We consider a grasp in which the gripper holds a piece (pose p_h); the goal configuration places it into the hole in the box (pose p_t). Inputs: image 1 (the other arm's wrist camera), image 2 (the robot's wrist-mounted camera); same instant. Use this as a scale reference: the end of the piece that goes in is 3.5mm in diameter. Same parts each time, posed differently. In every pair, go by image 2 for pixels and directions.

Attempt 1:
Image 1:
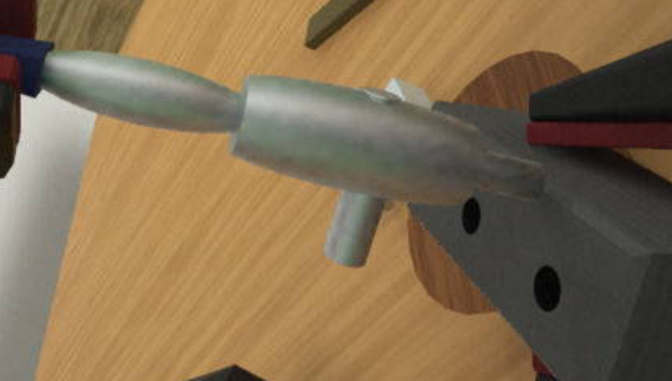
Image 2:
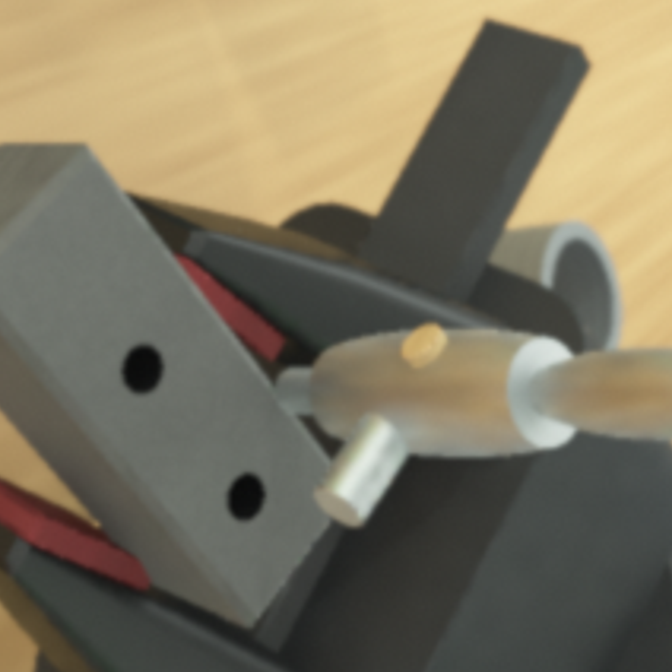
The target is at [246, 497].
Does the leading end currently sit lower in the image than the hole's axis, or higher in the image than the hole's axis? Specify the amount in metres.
higher, 0.009 m
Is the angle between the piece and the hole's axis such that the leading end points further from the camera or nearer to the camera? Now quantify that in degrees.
further, 3°
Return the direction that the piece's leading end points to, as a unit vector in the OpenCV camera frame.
[-0.52, 0.14, 0.84]
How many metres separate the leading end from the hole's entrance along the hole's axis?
0.001 m

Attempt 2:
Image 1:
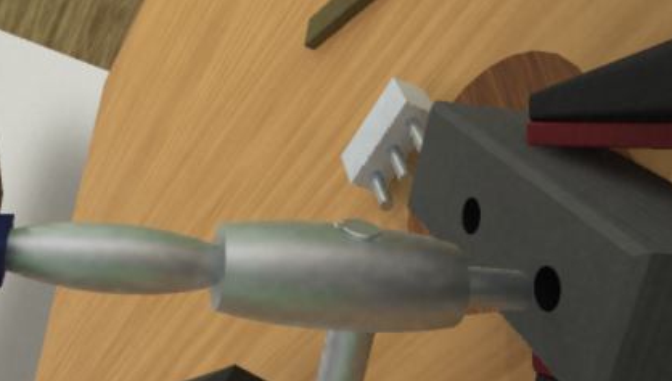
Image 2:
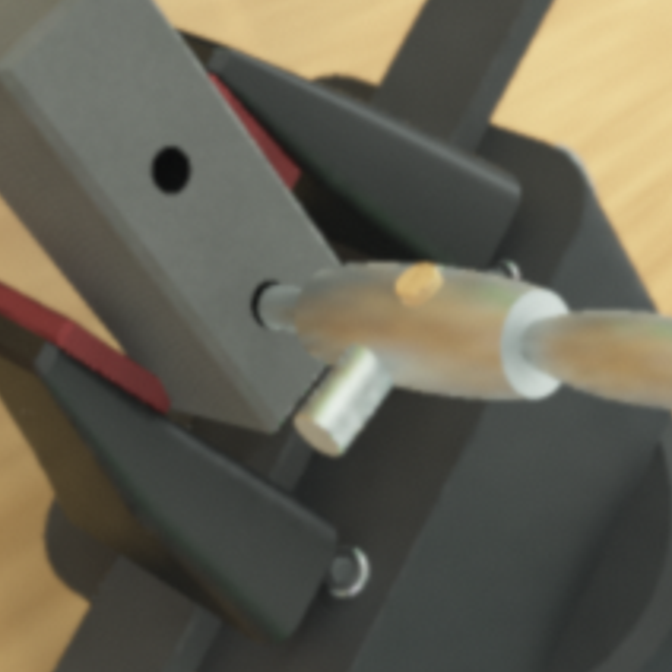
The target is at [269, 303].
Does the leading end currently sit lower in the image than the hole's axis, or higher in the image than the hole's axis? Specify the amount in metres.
0.000 m
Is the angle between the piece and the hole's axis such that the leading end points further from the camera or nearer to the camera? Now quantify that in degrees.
0°
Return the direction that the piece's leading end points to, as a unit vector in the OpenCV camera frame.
[-0.55, 0.01, 0.83]
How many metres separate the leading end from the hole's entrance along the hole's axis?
0.002 m

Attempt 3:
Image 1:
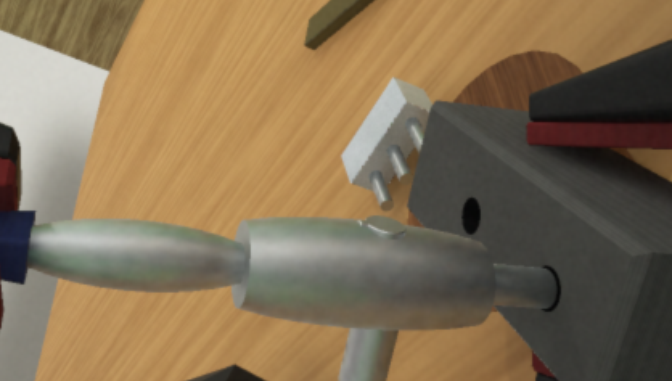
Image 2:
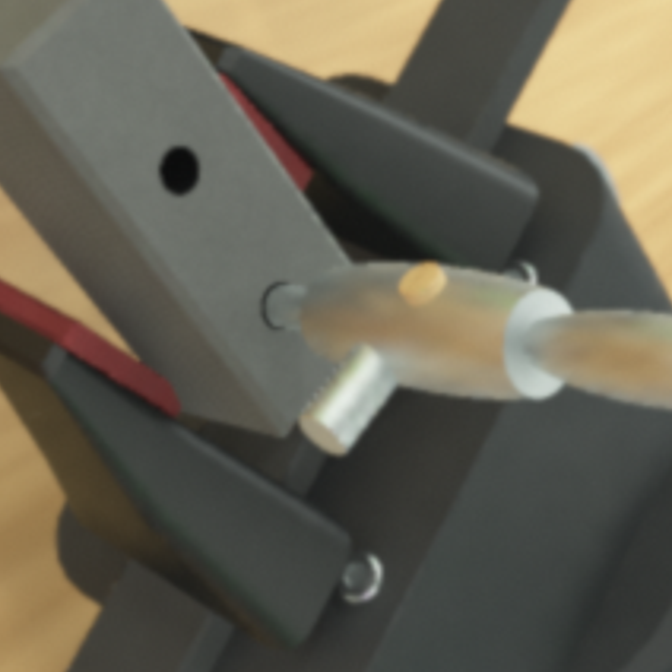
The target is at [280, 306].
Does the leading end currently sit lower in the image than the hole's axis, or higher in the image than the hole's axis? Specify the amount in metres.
0.000 m
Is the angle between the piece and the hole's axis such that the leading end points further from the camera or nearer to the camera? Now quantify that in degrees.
0°
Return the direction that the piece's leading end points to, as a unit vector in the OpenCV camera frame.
[-0.54, 0.00, 0.84]
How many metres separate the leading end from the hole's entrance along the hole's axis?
0.000 m

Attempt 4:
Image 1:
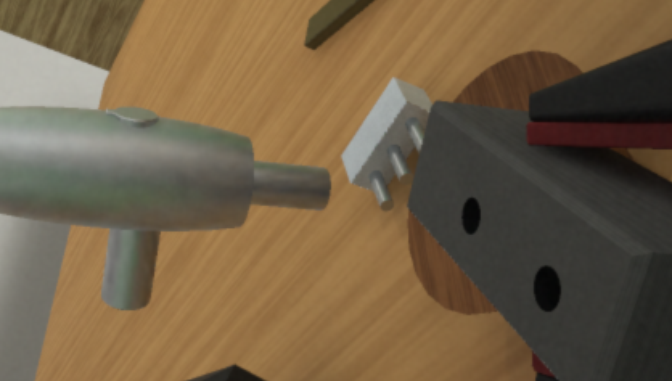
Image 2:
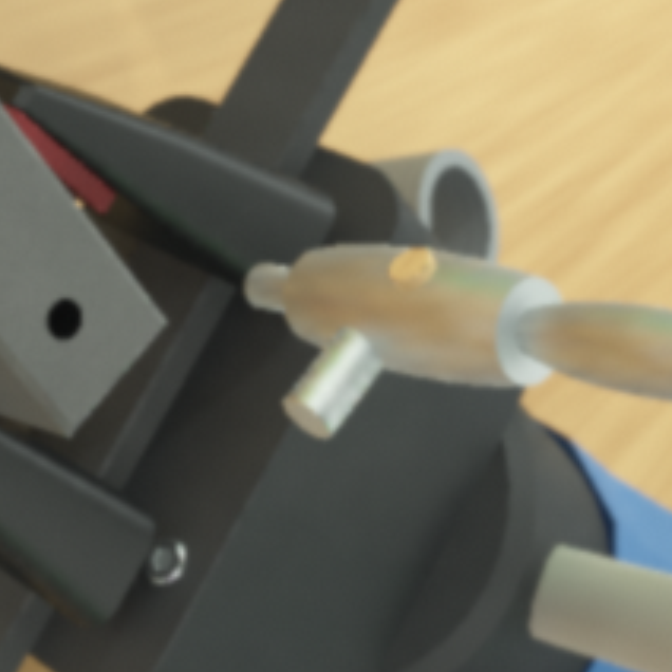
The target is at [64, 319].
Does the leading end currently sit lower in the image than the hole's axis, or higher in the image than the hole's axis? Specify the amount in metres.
higher, 0.006 m
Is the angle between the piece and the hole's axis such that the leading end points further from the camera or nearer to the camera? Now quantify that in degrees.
nearer, 2°
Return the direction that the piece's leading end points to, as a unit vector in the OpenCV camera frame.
[-0.58, -0.03, 0.82]
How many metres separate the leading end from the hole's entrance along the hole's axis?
0.022 m
